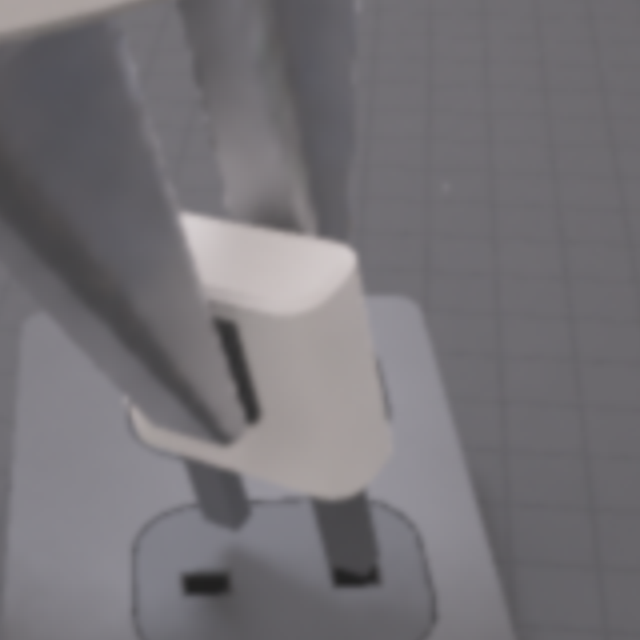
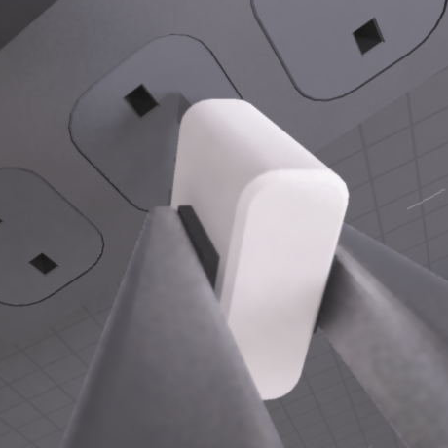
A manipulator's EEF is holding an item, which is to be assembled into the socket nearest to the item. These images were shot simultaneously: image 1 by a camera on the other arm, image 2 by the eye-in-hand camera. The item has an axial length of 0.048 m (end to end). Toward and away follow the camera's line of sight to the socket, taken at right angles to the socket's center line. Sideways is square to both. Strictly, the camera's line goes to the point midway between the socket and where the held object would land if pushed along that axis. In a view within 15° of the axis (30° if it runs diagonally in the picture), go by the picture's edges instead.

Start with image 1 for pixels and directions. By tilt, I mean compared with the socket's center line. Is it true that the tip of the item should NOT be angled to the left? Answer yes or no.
no
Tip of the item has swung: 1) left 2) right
2
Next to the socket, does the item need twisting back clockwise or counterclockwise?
counterclockwise
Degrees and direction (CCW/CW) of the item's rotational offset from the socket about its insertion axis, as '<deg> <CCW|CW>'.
40 CW
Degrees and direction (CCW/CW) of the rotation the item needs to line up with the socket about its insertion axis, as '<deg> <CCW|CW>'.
40 CCW
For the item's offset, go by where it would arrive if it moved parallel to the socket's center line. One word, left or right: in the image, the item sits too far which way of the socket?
right
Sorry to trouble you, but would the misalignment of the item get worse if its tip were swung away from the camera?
Yes
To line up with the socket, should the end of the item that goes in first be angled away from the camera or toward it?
toward
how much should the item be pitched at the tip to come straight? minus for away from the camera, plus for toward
+2°
